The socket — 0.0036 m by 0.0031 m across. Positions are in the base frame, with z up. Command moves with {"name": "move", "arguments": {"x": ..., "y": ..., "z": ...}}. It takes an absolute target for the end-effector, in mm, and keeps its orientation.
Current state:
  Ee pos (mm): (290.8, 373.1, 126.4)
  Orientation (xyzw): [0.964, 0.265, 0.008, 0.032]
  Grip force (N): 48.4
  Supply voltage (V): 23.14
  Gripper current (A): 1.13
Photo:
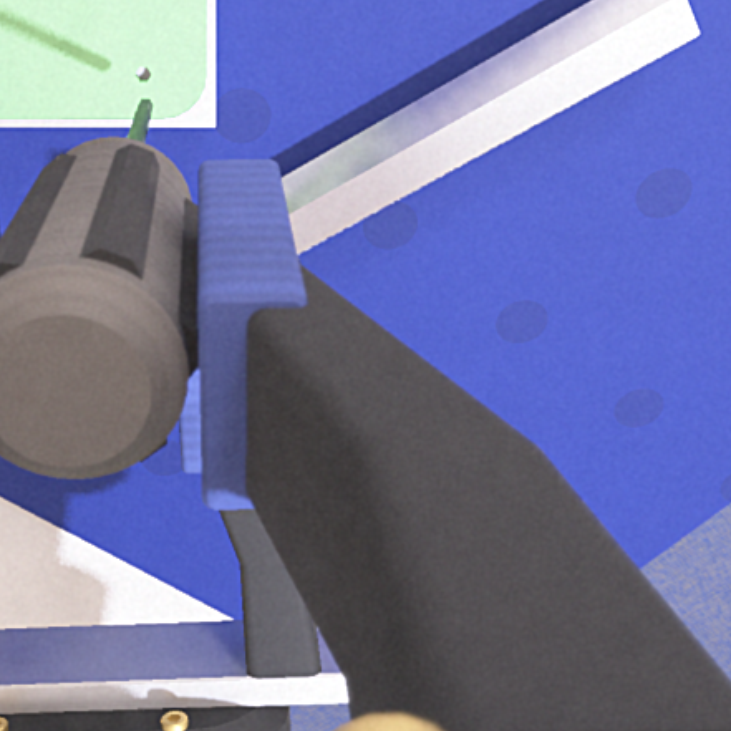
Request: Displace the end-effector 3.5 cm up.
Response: {"name": "move", "arguments": {"x": 290.8, "y": 373.1, "z": 161.4}}

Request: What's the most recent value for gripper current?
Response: 1.13 A
